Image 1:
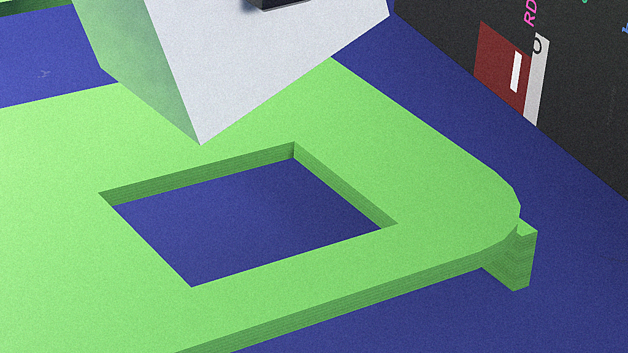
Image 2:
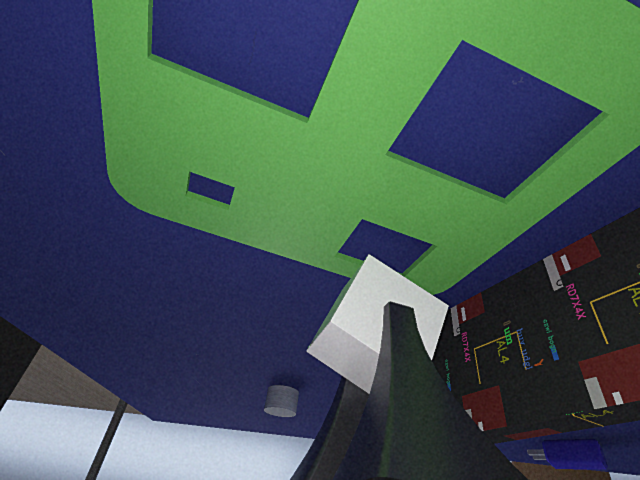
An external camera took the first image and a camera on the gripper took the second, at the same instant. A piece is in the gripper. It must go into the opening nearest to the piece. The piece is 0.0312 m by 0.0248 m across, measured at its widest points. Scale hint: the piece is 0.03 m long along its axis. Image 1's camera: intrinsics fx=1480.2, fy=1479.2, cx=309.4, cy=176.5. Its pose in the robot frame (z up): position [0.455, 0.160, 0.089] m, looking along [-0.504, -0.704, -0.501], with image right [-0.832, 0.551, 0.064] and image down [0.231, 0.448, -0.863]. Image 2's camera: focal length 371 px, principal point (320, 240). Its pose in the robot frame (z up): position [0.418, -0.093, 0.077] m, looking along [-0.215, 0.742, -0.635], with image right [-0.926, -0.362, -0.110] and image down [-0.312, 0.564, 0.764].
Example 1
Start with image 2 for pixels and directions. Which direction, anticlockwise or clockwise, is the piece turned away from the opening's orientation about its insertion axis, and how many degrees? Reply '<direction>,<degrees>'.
anticlockwise,3

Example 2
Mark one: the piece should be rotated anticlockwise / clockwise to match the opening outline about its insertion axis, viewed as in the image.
clockwise

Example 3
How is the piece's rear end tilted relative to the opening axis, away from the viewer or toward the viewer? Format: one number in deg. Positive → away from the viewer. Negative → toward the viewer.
-10

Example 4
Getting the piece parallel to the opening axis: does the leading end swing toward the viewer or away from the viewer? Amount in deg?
10 degrees toward

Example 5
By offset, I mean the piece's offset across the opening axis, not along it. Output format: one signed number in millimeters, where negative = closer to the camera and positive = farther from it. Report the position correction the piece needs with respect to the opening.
3

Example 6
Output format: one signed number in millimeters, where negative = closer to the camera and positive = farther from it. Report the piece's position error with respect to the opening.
-3

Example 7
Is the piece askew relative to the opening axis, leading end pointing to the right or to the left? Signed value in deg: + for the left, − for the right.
-19

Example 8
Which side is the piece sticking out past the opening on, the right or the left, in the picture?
right
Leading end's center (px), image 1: (243, 43)
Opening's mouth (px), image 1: (247, 208)
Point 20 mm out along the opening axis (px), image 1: (253, 78)
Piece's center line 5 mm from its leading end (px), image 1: (233, 13)
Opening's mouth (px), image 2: (383, 251)
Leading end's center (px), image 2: (391, 296)
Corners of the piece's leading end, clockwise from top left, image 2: (369, 253), (448, 305), (411, 334), (342, 288)
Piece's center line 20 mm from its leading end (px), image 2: (371, 340)
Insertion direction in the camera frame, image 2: [0.11, -0.76, 0.64]
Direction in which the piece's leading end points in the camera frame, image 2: [0.45, -0.61, 0.65]
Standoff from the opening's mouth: 23 mm
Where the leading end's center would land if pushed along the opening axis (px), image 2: (390, 246)
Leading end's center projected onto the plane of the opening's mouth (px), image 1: (236, 192)
